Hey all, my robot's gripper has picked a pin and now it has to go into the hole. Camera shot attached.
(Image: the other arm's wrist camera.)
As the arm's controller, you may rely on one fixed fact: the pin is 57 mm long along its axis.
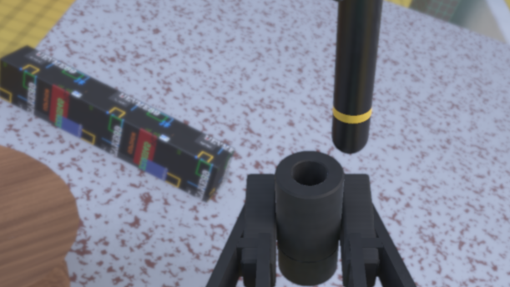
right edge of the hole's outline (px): (327, 173)
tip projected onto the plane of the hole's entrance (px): (346, 182)
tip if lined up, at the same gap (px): (310, 139)
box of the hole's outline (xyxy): [291, 160, 327, 184]
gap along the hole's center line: 8 mm
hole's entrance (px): (309, 172)
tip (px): (348, 149)
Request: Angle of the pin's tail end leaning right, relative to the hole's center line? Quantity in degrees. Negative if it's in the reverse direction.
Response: 0
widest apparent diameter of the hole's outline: 36 px
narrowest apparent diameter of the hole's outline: 25 px
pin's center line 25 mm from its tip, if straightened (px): (359, 15)
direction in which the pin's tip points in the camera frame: [0.01, 0.70, 0.71]
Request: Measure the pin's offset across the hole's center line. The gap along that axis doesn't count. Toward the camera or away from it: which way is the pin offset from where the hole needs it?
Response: Toward
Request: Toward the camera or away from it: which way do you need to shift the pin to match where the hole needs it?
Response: Away
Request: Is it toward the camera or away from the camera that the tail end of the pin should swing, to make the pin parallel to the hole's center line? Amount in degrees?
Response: toward, 1 deg
